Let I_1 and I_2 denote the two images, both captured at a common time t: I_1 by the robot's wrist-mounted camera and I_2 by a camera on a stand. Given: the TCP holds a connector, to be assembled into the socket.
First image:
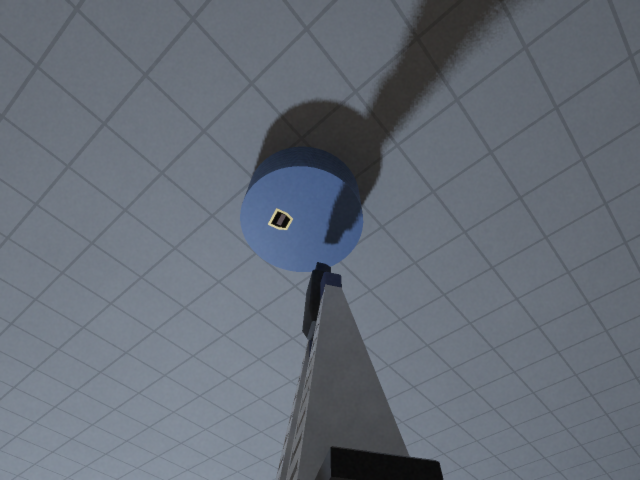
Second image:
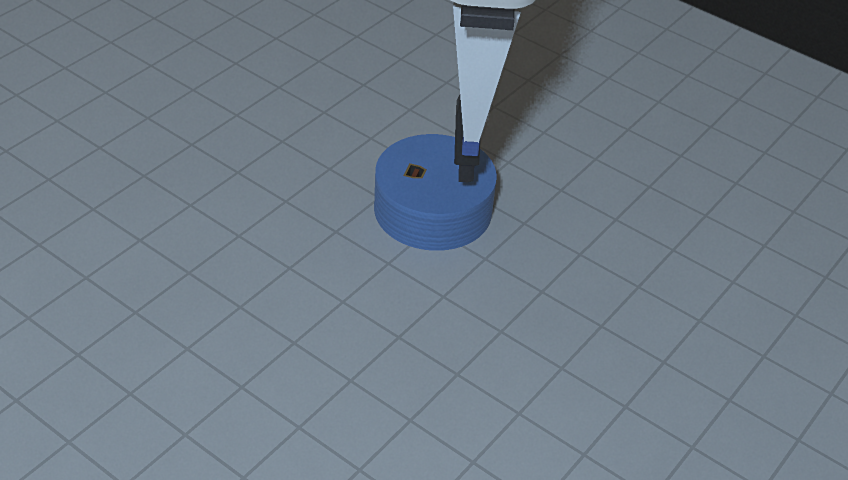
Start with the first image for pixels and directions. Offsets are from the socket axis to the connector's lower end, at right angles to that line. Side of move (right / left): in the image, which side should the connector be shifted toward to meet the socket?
Left
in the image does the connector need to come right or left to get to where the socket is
left
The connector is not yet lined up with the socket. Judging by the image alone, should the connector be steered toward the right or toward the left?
Toward the left
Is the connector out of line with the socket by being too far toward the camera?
No
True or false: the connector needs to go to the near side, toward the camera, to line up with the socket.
True
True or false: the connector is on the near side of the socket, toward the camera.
False
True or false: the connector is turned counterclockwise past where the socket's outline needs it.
True
